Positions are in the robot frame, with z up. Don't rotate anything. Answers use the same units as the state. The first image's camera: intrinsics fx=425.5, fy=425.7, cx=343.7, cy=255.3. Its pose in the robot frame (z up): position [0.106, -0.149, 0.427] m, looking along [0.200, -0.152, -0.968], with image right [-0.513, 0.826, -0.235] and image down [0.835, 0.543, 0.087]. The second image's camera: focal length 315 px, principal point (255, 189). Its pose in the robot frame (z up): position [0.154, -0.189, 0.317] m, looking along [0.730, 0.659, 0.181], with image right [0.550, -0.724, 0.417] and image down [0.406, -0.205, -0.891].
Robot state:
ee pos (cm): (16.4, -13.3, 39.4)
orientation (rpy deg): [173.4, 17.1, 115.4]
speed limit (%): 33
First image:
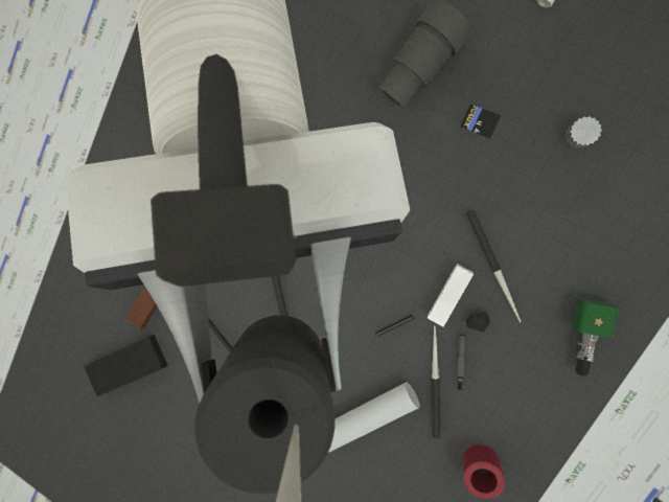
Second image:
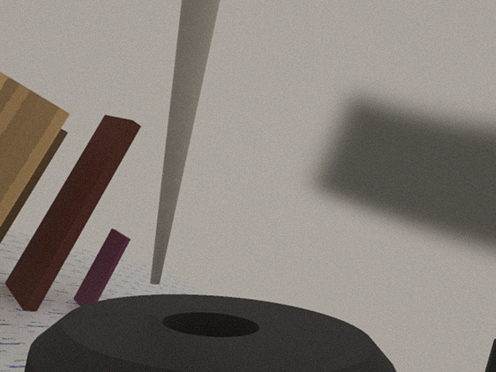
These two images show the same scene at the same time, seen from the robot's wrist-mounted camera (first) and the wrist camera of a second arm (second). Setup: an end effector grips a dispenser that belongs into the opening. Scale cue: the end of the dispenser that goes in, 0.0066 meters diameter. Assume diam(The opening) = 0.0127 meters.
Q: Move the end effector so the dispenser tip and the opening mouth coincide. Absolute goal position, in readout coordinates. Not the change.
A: (16.8, -14.2, 39.3)
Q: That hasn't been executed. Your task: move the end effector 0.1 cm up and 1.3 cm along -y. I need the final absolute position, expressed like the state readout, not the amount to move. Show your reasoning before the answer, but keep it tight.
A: Now at (16.4, -13.3, 39.4)
Move by (0.0, -1.3, 0.1)
x: 16.4 + 0.0 = 16.4
y: -13.3 - 1.3 = -14.6
z: 39.4 + 0.1 = 39.5
Answer: (16.4, -14.6, 39.5)
